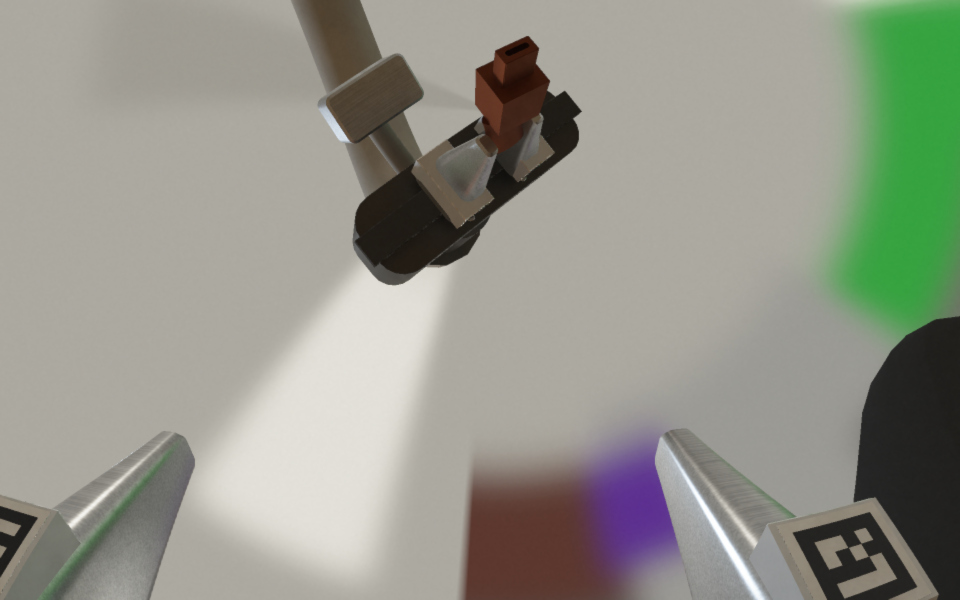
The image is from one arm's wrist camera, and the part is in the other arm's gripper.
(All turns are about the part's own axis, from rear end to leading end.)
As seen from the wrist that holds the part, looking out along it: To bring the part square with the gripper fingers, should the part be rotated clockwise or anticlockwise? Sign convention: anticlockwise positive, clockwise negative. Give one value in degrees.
-9

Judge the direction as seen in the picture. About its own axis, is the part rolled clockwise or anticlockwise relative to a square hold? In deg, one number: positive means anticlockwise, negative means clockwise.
-9
